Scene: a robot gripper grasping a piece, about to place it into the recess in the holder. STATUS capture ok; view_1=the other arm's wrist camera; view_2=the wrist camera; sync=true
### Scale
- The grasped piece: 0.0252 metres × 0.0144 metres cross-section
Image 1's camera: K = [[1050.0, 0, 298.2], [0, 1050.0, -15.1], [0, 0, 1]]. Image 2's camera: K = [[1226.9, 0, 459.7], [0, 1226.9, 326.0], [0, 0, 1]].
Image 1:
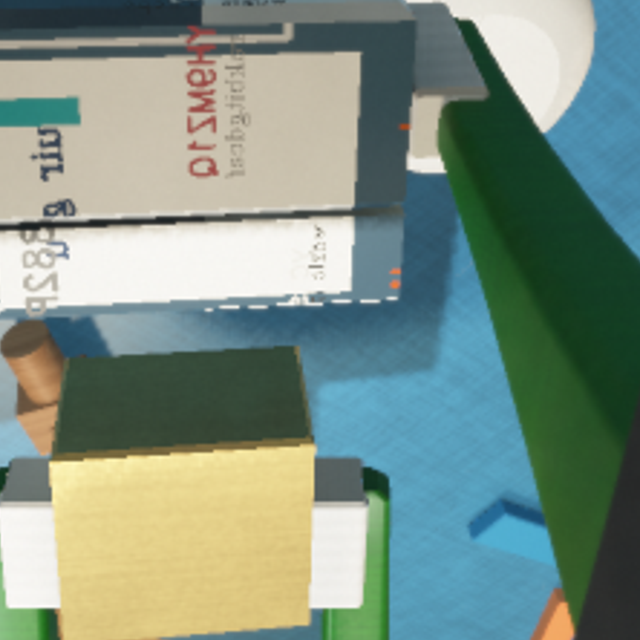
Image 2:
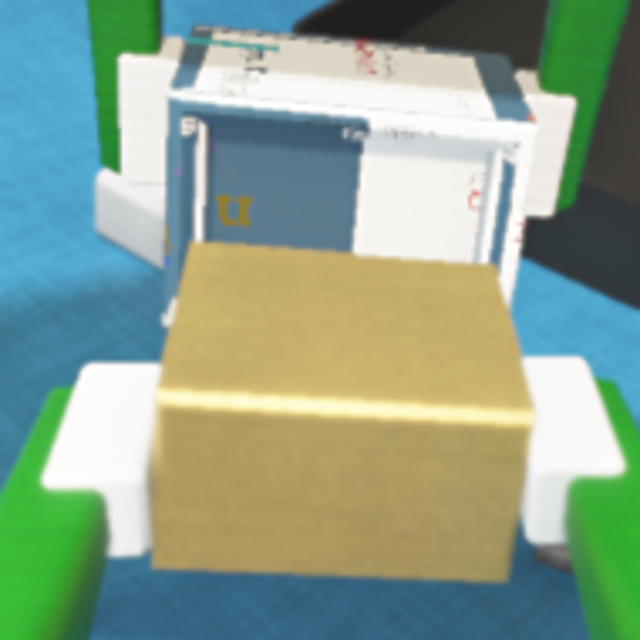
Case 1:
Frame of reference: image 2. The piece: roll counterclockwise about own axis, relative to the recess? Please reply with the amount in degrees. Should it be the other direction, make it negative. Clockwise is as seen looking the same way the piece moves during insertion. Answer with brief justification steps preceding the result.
Across its leading end, its midline runs from (196, 316) to (478, 335)
Matched to the recess, that would run from (196, 316) to (478, 335)
So it's rolled about 0°
Answer: 0
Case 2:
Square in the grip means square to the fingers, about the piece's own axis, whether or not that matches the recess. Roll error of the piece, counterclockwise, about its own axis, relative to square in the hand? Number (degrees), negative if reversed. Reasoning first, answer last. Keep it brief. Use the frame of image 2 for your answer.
Across its leading end, its midline runs from (196, 316) to (478, 335)
Square in the fingers, that would run from (196, 328) to (479, 324)
So it's rolled about 5° clockwise
Answer: -5
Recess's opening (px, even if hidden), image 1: (187, 229)
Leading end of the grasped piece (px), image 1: (183, 395)
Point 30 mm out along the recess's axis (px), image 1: (192, 476)
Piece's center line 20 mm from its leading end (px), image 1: (186, 544)
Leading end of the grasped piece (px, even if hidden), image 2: (339, 326)
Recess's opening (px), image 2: (346, 230)
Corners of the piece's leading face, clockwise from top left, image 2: (198, 244), (488, 266), (468, 401), (194, 385)
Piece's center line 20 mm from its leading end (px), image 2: (341, 456)
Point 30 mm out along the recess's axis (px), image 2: (350, 381)
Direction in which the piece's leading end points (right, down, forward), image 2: [-0.09, -0.46, 0.88]
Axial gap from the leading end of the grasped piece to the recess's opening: 19.9 mm
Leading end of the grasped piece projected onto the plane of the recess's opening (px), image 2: (338, 233)
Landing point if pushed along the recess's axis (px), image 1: (179, 227)
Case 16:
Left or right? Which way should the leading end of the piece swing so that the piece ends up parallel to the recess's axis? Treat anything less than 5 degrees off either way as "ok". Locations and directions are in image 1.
ok
